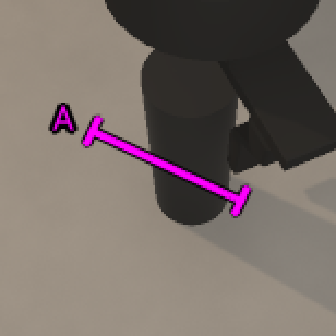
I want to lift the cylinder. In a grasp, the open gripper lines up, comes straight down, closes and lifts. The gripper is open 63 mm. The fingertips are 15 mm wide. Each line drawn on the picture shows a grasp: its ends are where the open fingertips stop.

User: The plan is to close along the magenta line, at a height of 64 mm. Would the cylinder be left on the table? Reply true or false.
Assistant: true
